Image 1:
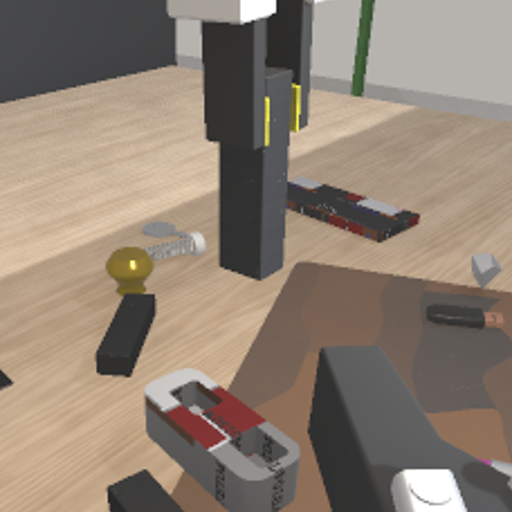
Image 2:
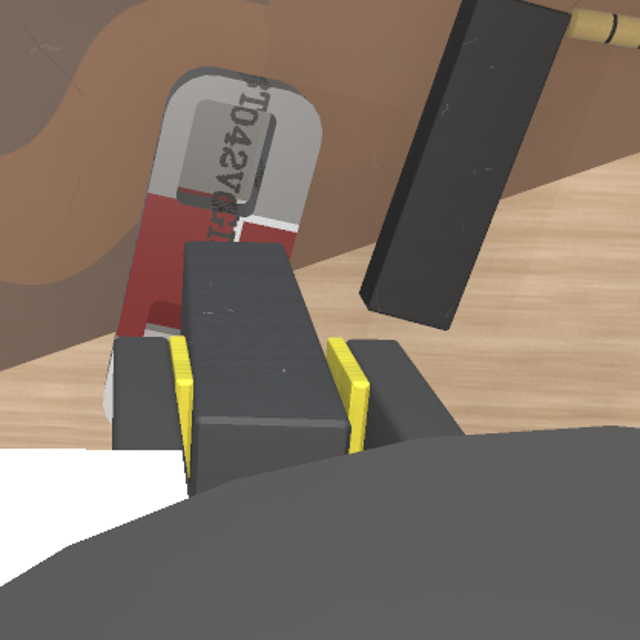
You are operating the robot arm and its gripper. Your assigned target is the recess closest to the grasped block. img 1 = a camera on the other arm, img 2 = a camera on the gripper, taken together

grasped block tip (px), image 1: (251, 267)
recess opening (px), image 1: (258, 446)
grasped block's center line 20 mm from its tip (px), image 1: (252, 221)
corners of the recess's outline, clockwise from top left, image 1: (226, 440), (255, 425), (291, 452), (261, 469)
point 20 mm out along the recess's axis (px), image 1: (260, 412)
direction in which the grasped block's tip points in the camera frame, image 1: [0.04, 0.86, 0.52]
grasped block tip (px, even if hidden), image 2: (230, 305)
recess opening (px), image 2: (225, 159)
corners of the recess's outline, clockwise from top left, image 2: (198, 97), (278, 114), (252, 219), (174, 202)
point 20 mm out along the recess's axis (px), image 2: (229, 173)
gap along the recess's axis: 87.4 mm
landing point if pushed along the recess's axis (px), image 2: (214, 205)
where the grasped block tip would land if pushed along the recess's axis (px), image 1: (242, 434)
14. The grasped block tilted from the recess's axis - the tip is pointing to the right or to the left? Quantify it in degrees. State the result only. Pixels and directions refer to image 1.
right, 1°
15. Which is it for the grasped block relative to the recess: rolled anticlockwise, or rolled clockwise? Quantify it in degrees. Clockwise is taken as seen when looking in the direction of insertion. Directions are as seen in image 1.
anticlockwise, 11°
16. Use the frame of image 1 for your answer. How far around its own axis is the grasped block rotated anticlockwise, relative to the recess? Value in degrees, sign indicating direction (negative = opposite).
11
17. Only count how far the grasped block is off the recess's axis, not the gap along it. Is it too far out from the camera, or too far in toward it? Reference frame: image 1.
Too far out from the camera, 7.6 mm.
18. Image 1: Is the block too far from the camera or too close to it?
Too far from the camera, by 7.6 mm.
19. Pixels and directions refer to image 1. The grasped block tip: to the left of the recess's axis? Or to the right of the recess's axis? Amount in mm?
left, 7.4 mm
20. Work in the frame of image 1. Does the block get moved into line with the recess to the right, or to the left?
right
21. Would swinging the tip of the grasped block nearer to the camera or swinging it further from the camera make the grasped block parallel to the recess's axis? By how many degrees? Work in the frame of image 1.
0°
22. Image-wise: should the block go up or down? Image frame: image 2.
Up
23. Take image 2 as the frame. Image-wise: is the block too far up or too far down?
Too far down
